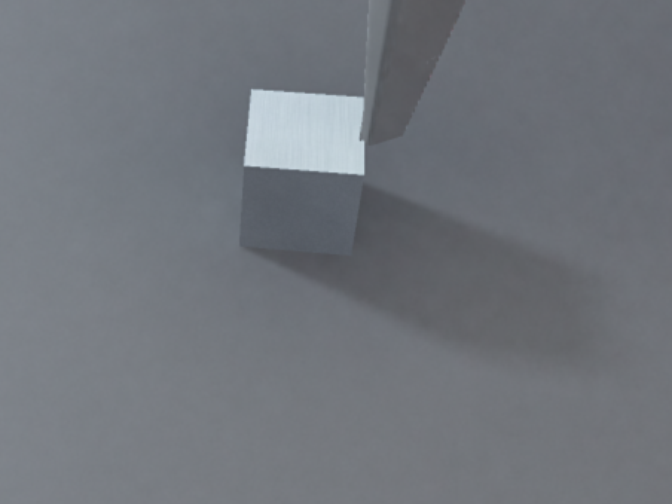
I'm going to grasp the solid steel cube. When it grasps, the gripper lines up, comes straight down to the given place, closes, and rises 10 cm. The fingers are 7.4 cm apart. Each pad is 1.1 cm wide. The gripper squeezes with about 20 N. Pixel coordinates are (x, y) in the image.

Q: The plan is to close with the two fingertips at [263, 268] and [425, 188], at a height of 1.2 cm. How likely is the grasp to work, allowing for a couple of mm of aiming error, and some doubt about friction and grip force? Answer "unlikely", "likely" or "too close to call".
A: unlikely
